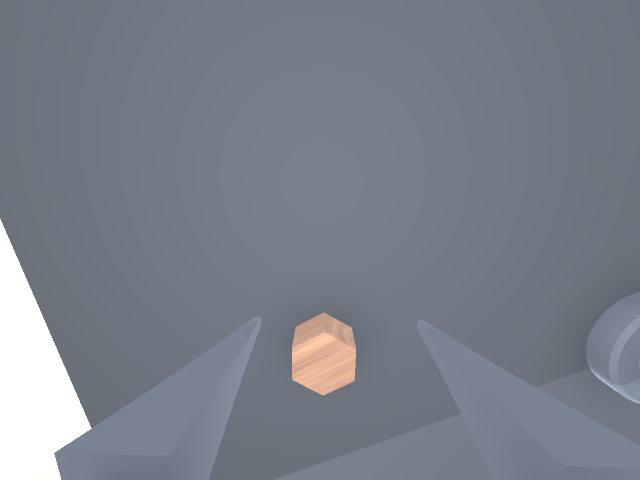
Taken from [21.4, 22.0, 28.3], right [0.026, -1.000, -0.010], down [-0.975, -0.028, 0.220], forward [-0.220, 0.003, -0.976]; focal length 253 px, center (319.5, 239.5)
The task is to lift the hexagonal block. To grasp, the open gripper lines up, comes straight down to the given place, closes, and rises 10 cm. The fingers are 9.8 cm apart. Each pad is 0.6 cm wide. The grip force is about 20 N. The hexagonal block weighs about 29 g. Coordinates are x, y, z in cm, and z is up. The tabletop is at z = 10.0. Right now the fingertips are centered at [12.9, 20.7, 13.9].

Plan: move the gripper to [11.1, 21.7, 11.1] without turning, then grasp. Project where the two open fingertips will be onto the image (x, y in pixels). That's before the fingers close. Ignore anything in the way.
[257, 321] and [387, 324]

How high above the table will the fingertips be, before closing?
1.1 cm

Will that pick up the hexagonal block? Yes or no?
No
